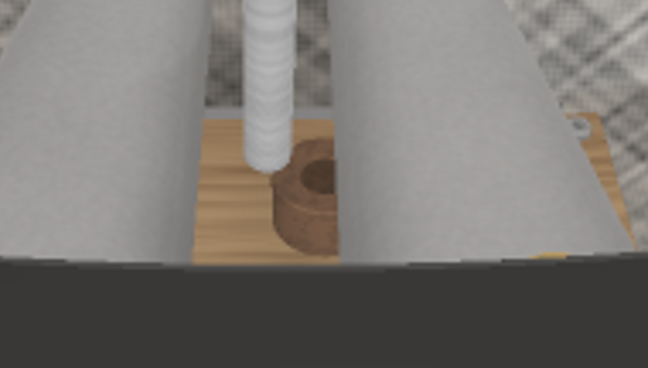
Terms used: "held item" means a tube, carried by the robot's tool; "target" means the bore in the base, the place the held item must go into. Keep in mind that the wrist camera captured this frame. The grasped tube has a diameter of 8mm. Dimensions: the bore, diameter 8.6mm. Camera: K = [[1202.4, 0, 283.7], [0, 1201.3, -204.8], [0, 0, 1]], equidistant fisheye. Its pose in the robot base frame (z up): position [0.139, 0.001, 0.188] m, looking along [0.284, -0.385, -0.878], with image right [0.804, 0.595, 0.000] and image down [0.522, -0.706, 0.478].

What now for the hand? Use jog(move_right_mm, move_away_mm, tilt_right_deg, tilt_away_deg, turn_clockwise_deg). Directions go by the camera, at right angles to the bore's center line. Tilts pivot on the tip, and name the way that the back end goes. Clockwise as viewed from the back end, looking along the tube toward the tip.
jog(10.0, 0.8, -1, 6, 0)

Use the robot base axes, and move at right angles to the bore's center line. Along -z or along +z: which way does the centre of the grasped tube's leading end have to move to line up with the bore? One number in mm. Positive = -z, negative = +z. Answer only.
0.7

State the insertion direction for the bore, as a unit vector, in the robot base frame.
[0.59, -0.80, 0.00]

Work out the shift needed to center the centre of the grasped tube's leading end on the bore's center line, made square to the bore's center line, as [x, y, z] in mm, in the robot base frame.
[8.1, 6.0, -0.7]

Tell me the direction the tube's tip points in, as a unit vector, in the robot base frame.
[0.58, -0.81, -0.10]

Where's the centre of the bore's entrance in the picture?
[325, 173]

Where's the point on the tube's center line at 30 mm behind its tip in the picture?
[269, 31]

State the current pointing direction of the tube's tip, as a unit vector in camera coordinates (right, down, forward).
[-0.02, 0.83, 0.56]

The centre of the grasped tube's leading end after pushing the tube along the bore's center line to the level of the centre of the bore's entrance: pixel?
[267, 176]
